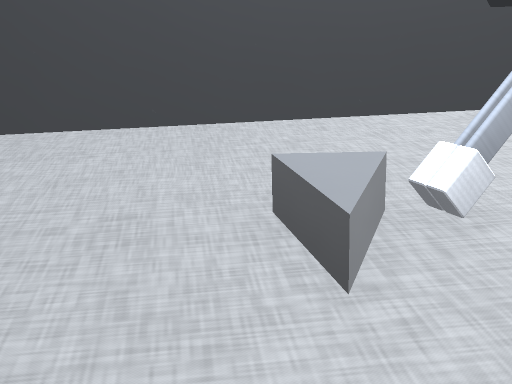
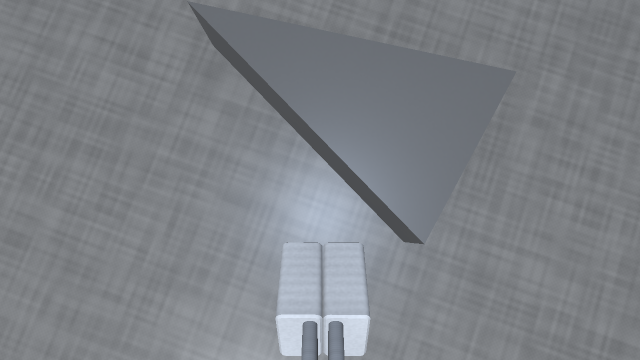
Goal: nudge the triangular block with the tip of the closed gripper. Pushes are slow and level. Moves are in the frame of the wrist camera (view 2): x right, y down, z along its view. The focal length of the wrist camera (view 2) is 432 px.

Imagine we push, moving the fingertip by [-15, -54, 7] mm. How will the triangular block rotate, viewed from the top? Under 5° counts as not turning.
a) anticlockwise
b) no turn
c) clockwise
c
